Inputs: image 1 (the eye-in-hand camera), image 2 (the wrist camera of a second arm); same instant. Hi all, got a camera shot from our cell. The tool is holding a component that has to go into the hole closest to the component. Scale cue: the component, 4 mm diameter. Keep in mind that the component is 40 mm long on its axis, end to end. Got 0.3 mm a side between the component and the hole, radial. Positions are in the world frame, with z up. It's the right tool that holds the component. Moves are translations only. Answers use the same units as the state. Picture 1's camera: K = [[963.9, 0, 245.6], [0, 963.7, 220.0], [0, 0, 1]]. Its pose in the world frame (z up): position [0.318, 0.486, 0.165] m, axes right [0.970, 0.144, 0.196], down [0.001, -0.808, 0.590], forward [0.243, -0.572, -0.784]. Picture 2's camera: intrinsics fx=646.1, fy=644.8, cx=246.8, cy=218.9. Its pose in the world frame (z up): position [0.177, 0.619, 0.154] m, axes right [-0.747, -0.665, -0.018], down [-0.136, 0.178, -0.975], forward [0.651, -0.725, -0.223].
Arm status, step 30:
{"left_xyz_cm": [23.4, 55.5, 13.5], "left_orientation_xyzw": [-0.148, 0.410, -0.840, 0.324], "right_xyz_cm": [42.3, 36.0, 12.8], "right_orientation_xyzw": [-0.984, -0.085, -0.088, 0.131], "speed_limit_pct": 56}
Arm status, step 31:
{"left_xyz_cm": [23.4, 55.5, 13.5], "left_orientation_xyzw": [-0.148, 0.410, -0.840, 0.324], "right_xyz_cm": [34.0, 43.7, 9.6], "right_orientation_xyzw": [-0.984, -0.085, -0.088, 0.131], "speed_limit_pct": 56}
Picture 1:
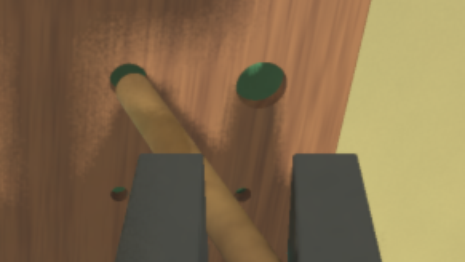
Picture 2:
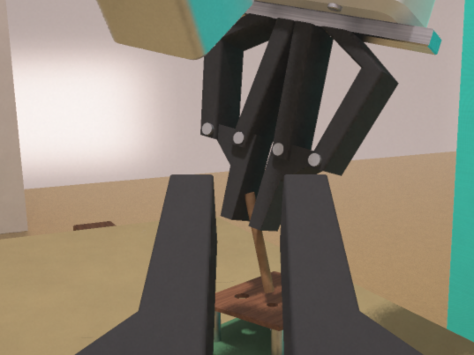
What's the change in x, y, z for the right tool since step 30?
[-8.3, 7.7, -3.2]

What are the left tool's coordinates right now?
[23.4, 55.5, 13.5]

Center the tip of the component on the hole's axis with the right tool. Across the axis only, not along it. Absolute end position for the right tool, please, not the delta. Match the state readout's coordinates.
[34.0, 43.5, 9.6]
